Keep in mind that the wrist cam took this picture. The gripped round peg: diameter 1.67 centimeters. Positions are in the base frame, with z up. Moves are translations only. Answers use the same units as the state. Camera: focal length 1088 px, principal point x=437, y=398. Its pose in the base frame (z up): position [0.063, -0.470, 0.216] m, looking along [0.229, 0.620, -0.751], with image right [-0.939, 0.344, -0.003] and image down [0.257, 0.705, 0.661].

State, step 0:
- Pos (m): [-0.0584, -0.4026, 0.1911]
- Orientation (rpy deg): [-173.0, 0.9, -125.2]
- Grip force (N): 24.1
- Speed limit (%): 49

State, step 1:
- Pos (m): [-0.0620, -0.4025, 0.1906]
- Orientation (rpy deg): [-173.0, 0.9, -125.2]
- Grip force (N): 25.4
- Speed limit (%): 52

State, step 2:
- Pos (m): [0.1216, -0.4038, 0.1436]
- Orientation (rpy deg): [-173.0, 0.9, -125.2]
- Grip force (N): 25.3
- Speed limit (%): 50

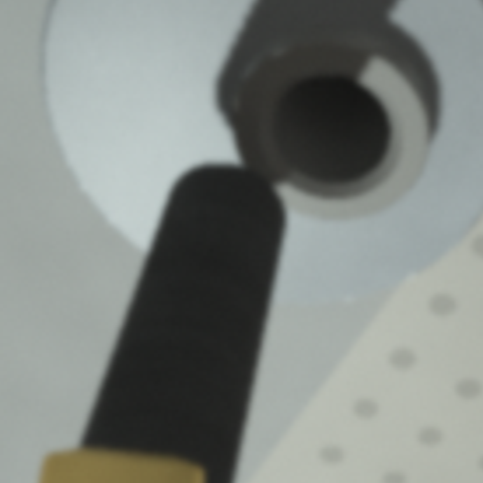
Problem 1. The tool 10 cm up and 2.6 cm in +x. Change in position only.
[0.0260, 0.0000, 0.1000]
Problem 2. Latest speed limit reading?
50%
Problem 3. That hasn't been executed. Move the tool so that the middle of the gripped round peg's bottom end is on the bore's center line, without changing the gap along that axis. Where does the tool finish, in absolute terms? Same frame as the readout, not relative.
[0.1064, -0.4047, 0.1436]
